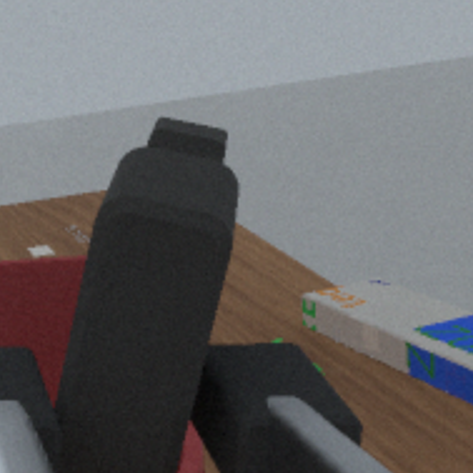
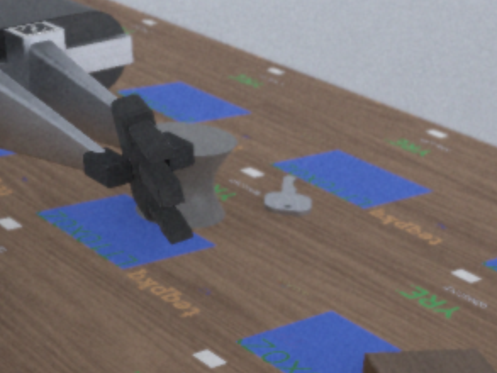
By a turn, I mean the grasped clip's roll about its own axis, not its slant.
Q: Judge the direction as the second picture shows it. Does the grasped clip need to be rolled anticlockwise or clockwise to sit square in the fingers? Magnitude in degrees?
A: Clockwise, 9°
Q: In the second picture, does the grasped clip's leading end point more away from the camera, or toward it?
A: Toward
